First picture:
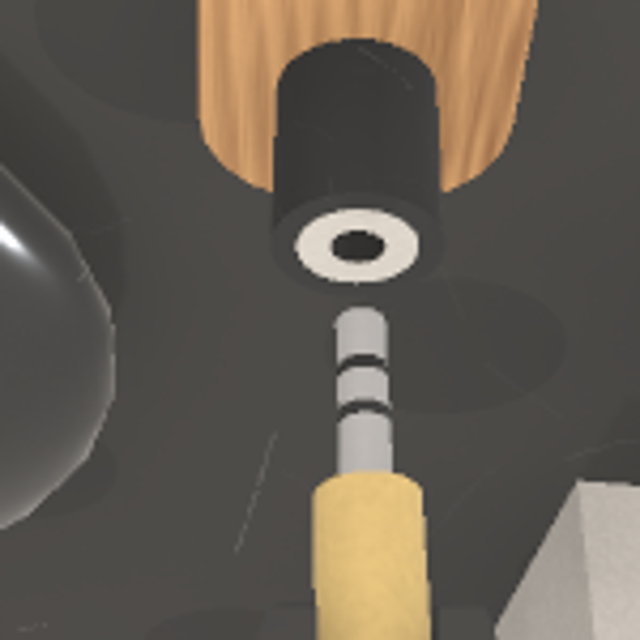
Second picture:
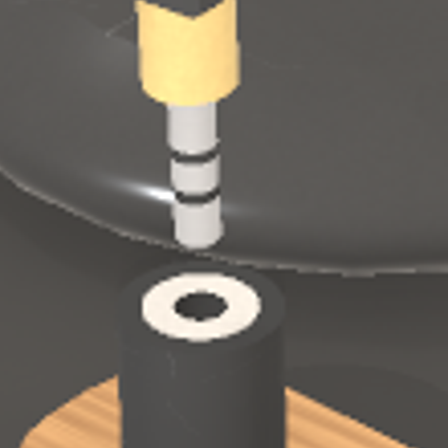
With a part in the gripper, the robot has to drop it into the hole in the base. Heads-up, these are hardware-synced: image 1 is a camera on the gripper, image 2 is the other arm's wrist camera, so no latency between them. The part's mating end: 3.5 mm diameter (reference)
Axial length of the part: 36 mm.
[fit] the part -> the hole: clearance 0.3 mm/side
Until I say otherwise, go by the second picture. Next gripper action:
It's lined up and straight, so slide it straight in.
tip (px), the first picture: x=360, y=316
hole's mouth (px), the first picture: x=357, y=246
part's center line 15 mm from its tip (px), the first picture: x=368, y=511
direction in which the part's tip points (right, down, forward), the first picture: [-0.03, -0.72, 0.69]
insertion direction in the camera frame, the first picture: [0.00, -0.71, 0.70]
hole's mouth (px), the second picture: x=200, y=306
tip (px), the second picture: x=198, y=239
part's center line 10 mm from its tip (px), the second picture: x=192, y=126
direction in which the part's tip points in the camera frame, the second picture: [0.06, 0.86, 0.51]
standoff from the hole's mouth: 6 mm
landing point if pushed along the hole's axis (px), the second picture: x=199, y=307
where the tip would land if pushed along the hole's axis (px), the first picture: x=359, y=246
